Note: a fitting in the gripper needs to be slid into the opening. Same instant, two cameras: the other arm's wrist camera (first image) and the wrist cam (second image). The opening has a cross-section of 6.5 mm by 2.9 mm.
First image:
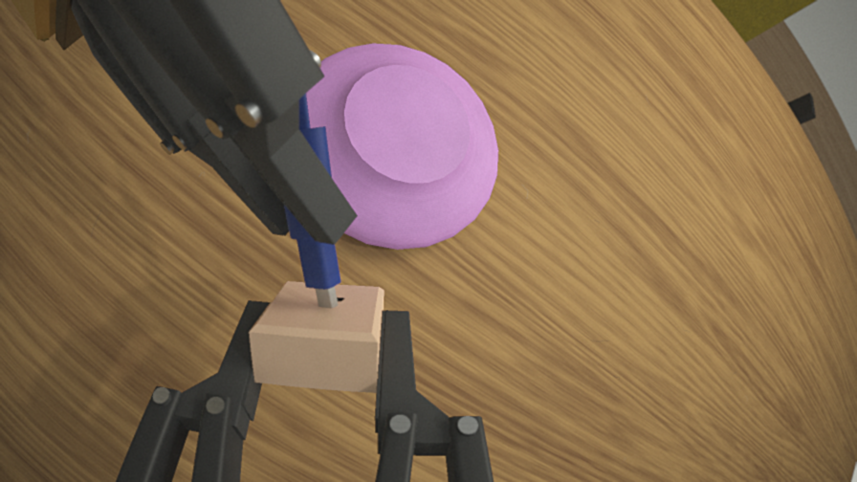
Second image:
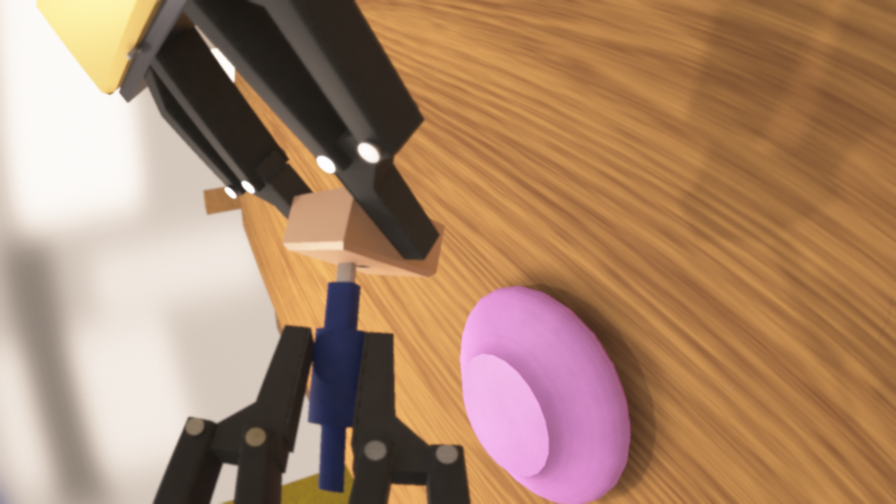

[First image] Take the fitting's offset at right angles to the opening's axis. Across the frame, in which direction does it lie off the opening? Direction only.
left
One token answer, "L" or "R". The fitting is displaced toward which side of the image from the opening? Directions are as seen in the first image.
L
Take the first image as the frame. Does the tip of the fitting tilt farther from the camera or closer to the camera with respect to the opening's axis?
closer
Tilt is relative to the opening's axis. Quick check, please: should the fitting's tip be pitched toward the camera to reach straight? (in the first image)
No
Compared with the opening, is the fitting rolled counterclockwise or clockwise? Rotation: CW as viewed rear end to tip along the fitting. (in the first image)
clockwise
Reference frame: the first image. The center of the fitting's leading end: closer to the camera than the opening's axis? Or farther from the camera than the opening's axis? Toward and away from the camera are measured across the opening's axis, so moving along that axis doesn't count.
closer
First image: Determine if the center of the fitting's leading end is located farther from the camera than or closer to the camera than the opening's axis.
closer
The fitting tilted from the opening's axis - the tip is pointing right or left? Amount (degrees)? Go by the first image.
9.8° right
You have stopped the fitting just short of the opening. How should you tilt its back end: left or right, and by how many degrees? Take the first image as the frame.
Right, 9.8°
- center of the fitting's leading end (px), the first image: (327, 306)
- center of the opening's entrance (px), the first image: (332, 299)
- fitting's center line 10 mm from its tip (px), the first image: (320, 270)
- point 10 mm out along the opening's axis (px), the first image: (332, 264)
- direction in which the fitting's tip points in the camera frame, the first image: [0.12, 0.97, 0.23]
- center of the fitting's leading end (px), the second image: (346, 263)
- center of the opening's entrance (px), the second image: (363, 266)
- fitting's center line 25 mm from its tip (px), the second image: (338, 351)
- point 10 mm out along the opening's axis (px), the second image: (356, 300)
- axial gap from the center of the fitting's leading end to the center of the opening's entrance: 1 mm
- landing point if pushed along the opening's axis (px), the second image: (346, 261)
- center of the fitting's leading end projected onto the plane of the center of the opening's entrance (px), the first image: (327, 308)
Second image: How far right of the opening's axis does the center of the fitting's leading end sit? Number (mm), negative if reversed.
-5
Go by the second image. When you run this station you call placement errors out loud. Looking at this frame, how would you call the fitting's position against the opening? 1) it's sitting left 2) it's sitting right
1
